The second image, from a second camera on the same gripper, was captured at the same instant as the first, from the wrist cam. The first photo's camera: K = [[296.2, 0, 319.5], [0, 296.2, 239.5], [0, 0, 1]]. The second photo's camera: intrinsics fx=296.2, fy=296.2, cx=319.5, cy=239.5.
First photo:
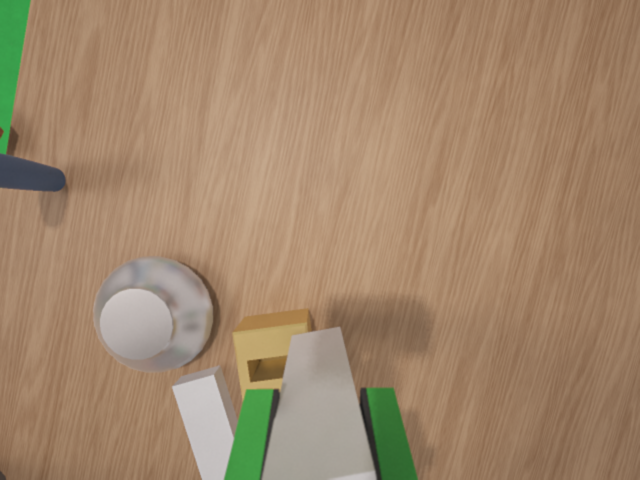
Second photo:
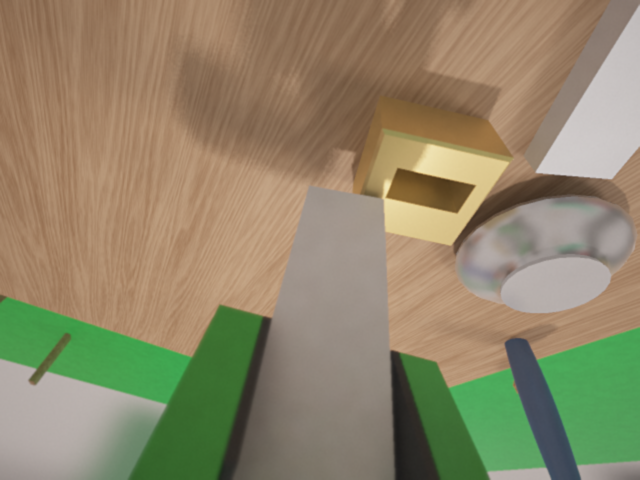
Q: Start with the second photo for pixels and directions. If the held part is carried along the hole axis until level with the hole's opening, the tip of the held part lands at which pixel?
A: (343, 202)
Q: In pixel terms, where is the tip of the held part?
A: (343, 206)
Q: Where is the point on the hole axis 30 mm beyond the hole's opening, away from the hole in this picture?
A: (441, 246)
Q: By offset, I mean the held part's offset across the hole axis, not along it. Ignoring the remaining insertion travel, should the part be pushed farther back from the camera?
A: No.
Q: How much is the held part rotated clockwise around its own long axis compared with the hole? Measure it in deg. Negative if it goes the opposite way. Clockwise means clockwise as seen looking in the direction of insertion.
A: -3
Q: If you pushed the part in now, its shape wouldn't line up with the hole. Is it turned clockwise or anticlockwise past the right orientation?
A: It's turned anticlockwise past it.
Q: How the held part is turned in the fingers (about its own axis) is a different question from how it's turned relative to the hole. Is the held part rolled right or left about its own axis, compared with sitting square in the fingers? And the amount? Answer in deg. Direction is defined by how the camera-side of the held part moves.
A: 10° left
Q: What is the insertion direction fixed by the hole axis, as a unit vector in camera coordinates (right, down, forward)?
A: [0.12, -0.70, 0.71]
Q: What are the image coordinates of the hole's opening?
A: (428, 191)
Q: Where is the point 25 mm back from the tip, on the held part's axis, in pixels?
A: (338, 249)
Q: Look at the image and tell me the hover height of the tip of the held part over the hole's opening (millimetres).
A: 2
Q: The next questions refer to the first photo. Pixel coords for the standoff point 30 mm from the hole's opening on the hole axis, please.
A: (263, 396)
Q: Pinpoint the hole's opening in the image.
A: (272, 368)
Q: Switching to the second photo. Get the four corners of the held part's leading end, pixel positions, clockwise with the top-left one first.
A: (309, 185), (384, 199), (375, 225), (305, 212)
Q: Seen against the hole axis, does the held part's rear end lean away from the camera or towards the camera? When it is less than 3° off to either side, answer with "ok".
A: ok
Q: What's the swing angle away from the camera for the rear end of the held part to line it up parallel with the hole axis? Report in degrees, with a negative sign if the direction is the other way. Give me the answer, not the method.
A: 0
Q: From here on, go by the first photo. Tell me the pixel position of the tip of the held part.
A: (318, 342)
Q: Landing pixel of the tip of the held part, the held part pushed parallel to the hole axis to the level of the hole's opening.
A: (318, 340)
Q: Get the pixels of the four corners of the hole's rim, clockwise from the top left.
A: (246, 360), (295, 354), (298, 376), (250, 382)
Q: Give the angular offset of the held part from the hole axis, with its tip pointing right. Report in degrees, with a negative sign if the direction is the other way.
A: -1
